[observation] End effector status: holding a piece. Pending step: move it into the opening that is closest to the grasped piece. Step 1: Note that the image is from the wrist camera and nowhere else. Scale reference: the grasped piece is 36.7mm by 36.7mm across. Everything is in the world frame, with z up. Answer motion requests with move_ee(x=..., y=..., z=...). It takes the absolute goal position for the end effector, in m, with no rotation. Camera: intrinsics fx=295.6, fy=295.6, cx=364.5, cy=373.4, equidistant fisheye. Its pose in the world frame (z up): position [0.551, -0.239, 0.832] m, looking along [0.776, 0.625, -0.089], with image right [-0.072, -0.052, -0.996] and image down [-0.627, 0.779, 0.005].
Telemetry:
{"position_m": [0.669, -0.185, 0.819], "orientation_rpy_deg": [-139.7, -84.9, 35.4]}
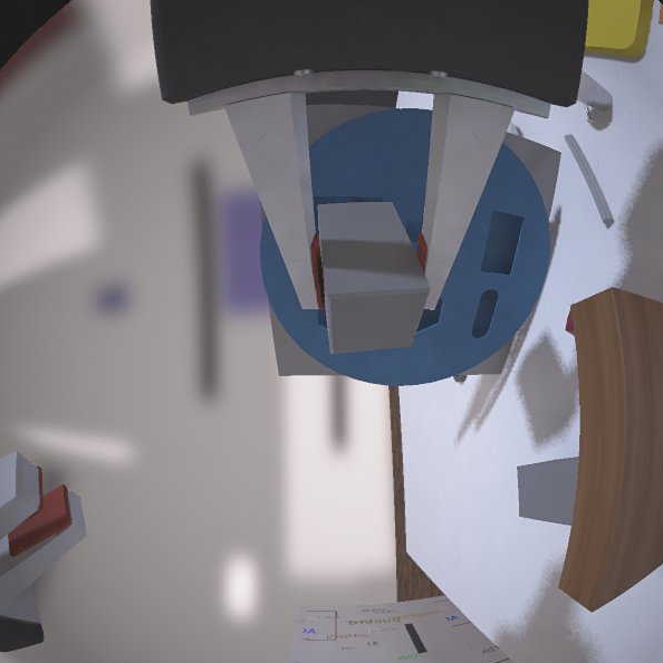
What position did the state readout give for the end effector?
[0.669, -0.185, 0.819]
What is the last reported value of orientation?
[-139.7, -84.9, 35.4]
